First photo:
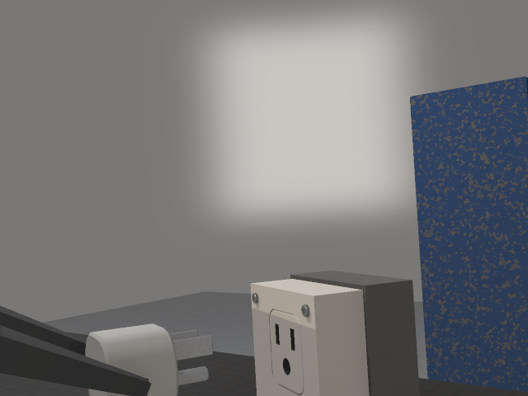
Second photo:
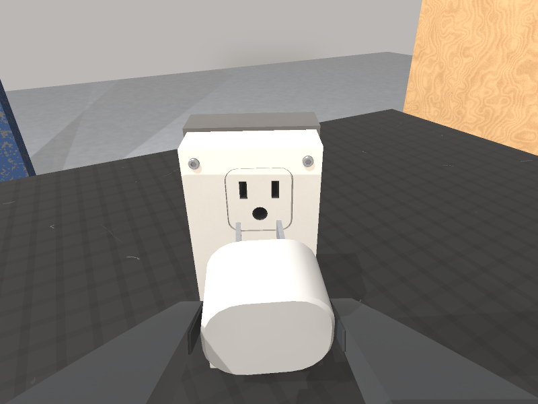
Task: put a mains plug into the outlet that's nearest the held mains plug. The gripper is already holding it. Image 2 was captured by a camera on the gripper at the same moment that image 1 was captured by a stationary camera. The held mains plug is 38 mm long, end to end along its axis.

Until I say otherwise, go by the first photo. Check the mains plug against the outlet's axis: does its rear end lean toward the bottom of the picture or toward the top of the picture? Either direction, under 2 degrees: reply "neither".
neither

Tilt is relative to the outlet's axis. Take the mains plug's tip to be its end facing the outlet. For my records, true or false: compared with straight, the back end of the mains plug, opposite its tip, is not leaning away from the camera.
True

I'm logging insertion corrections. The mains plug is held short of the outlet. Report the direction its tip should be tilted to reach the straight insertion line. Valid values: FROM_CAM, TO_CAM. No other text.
TO_CAM
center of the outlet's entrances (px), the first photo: (285, 350)
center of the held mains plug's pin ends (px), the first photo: (205, 356)
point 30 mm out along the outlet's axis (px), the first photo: (209, 363)
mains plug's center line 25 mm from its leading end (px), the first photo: (136, 368)
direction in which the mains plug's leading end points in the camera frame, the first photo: [0.88, -0.04, 0.47]
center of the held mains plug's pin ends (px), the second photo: (259, 242)
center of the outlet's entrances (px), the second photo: (259, 201)
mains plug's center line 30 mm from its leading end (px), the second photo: (266, 313)
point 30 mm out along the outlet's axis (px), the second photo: (259, 246)
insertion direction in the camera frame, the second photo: [-0.01, -0.50, 0.87]
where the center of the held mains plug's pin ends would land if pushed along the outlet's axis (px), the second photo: (259, 195)
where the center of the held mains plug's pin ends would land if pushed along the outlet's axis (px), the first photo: (285, 343)

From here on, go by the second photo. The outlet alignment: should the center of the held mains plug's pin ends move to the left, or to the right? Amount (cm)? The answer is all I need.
right, 0.01 cm

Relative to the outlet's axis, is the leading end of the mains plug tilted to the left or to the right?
left

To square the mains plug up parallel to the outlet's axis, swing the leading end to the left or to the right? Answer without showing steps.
right
